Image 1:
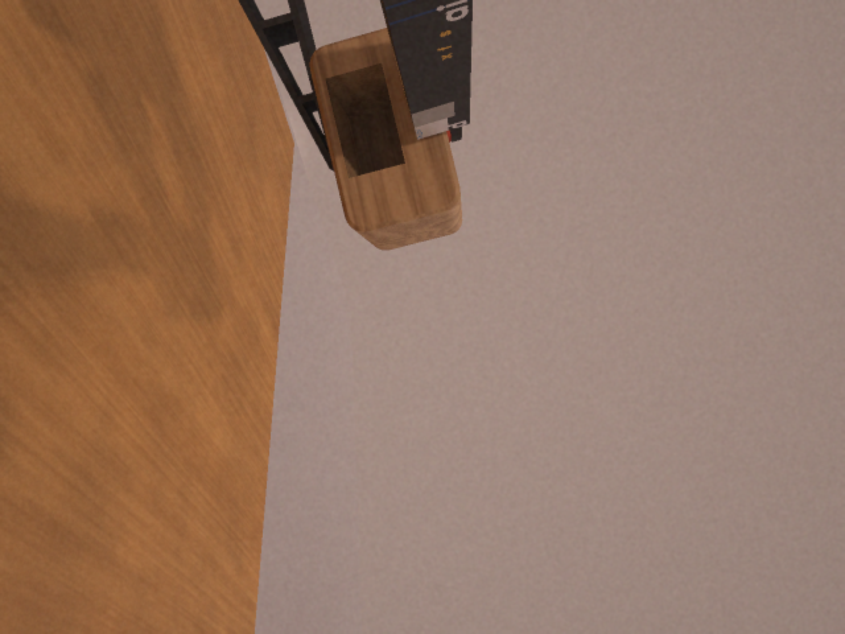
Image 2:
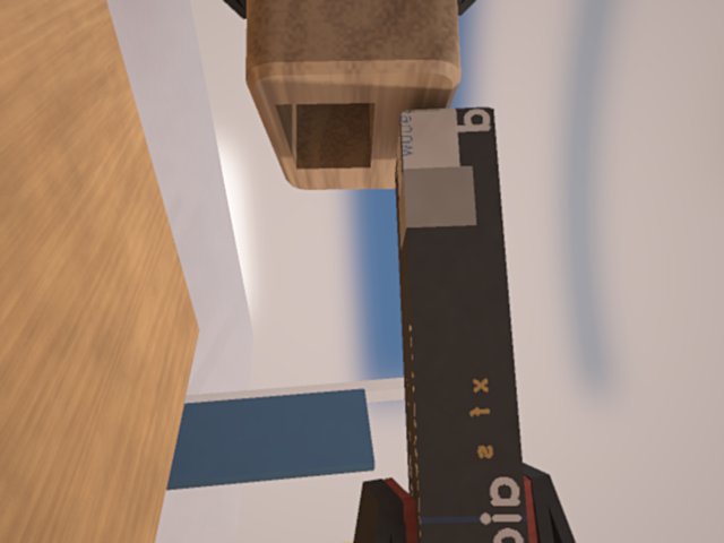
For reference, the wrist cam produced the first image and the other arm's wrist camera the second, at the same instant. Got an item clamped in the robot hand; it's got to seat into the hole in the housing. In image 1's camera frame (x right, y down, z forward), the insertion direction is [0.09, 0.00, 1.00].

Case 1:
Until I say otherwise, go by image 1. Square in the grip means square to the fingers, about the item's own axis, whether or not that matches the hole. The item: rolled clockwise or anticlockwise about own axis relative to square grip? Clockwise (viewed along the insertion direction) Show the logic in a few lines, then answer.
Across its tip, its midline runs from x=407, y=92 to x=453, y=78
Square in the fingers, that would run from x=406, y=86 to x=454, y=84
So it's rolled about 14° anticlockwise
=> Anticlockwise

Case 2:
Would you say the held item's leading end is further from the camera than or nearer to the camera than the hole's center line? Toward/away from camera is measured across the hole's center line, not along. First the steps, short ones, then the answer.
Image 1: tip at x=430, y=85, hole at x=365, y=120
Image 2: tip at x=436, y=142, hole at x=330, y=140
Let g be the gap along the axis, d the offset away from image 1's camera, and s the offset to the right in image 1
s ≈ 21.1 mm
In image 1 it looks -0.2 mm out along the axis: 0.36 g + 0.92 d - 0.15 s = -0.2
In image 2 it looks 0.2 mm out along the axis: 0.91 g - 0.4 d - 0.06 s = 0.2
Solving: g = 2.6 mm, d = 2.2 mm
=> Further

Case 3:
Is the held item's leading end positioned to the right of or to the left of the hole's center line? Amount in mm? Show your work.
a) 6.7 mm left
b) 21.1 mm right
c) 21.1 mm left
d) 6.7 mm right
Tip at x=430, y=85, hole at x=365, y=120
Gap along the axis ≈ 2.5 mm
Pushed straight in, it lands at x=430, y=88
Its miss has a component of 72.6 px to the right
Scale that way ≈ 3.44 px/mm
Offset = 72.6 / 3.44 = 21.1 mm
=> b

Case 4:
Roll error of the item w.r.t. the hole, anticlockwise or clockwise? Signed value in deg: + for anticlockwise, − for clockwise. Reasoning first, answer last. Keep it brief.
Across its tip, its midline runs from x=407, y=92 to x=453, y=78
Matched to the hole, that would run from x=407, y=91 to x=453, y=79
So it's rolled about 2° anticlockwise
=> 2
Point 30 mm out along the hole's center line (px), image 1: x=343, y=78
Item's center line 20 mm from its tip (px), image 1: x=425, y=52
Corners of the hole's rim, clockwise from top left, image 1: x=325, y=78, x=381, y=62, x=405, y=163, x=348, y=178
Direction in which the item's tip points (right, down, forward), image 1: [0.08, 0.02, 1.00]
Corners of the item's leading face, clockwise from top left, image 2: x=405, y=110, x=487, y=106, x=460, y=167, x=398, y=170
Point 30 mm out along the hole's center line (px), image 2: x=331, y=288
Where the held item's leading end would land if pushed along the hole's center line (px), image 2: x=436, y=130

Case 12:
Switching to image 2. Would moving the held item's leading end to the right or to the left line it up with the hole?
Left

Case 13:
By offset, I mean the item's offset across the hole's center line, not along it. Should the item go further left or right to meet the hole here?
left
